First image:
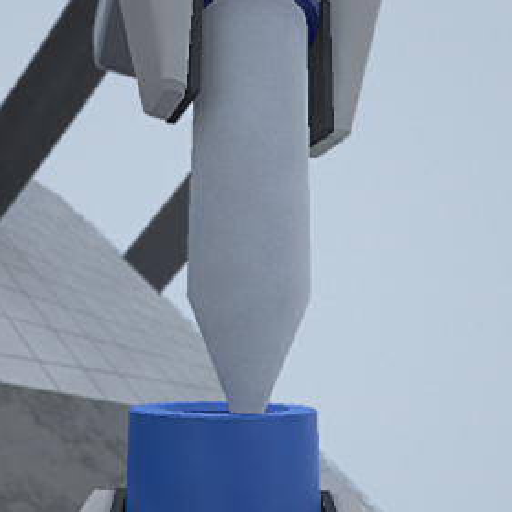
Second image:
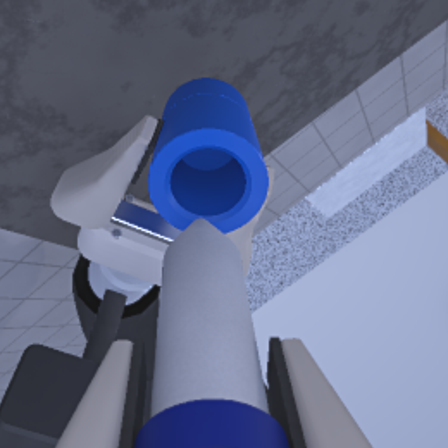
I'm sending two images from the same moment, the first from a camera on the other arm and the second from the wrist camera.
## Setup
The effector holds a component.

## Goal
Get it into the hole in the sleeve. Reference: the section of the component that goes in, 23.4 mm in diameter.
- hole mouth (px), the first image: (222, 407)
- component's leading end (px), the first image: (247, 412)
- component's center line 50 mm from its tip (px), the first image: (249, 155)
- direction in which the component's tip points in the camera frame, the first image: [-0.03, 0.98, -0.18]
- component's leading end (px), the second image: (200, 225)
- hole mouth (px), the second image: (208, 185)
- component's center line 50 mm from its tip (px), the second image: (205, 337)
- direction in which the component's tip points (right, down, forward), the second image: [0.00, -0.42, 0.91]
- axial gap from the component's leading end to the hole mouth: 0 mm
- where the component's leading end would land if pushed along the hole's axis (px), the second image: (200, 225)
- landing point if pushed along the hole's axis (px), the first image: (247, 413)
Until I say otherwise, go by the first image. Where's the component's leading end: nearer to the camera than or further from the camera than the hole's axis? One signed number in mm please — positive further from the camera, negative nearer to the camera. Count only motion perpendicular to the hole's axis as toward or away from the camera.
-15
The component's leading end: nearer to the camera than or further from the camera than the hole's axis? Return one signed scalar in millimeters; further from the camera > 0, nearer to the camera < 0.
-15
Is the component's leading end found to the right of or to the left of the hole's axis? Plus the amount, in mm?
right, 5 mm
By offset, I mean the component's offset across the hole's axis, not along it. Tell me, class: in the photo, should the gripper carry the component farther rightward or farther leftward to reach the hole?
It should carry it farther leftward.
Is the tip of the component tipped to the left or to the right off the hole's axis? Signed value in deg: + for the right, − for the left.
-1
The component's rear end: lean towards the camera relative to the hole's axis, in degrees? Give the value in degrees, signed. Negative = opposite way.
-1
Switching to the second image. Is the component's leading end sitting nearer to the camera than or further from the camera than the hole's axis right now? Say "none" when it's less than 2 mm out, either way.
further
